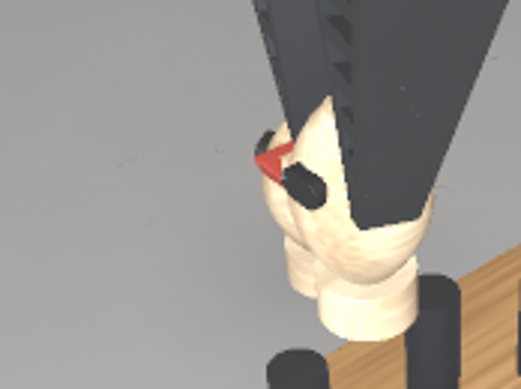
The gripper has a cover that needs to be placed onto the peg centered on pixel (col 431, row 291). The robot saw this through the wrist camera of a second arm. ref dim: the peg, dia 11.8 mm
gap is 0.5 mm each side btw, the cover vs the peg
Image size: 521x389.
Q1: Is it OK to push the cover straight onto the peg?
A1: No. Shift the cover 12.8 mm to the right and 5.0 mm further from the camera. Then slide it straight on.
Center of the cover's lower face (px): [368, 309]
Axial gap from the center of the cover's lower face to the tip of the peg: 0.2 mm
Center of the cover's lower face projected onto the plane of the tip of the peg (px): [368, 309]
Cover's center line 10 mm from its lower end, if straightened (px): [366, 270]
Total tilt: 0 deg
